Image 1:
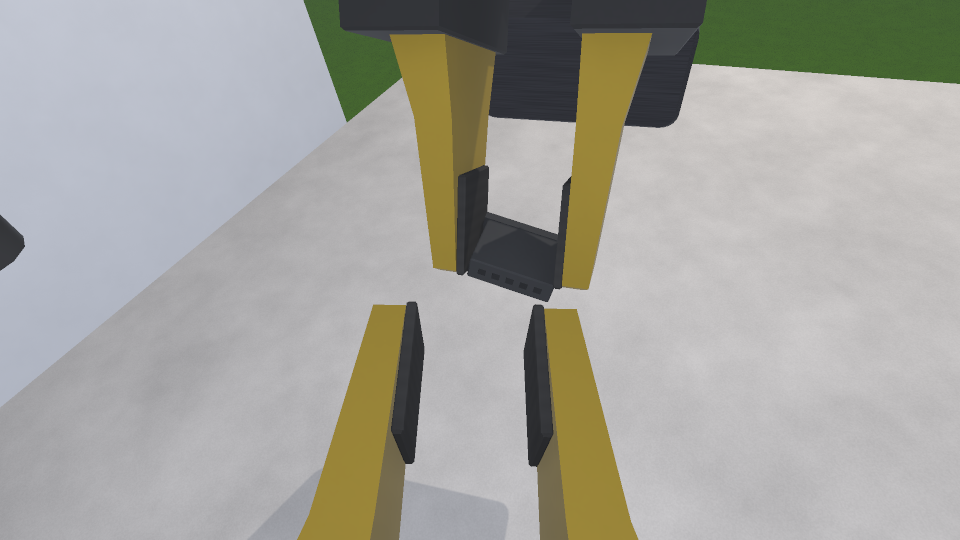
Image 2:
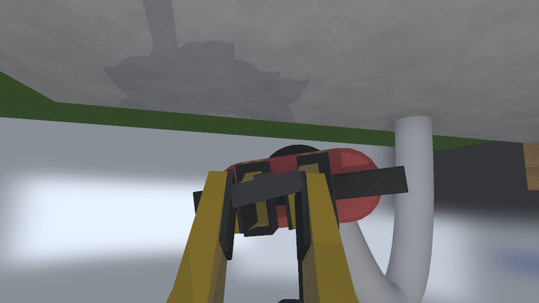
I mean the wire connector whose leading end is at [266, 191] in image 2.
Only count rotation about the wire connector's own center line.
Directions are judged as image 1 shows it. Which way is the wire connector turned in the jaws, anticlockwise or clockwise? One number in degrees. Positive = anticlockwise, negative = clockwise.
-15

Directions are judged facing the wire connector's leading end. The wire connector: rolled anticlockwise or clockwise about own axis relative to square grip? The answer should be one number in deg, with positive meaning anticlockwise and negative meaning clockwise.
-15

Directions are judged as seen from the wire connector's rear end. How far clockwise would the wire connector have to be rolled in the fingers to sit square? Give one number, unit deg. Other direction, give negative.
15
